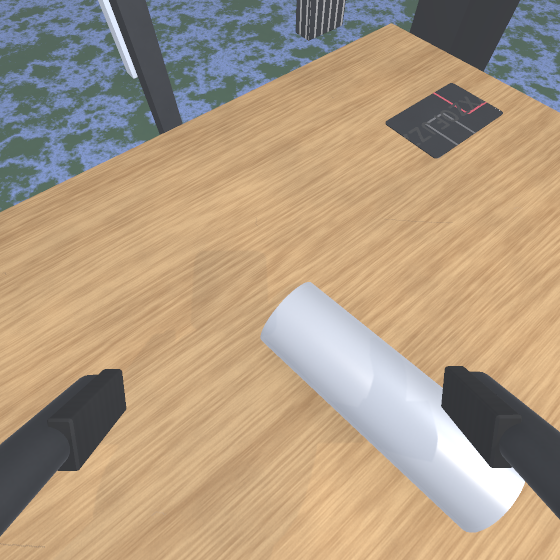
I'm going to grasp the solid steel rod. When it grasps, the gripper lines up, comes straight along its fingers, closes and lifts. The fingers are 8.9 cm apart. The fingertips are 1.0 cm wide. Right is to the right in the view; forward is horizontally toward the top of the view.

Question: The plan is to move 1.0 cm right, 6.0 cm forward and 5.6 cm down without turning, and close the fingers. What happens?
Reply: It slips out of the fingers as they lift.

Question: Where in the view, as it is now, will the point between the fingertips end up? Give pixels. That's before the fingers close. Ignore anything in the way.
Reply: [302, 288]

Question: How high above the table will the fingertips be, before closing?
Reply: 2.7 cm
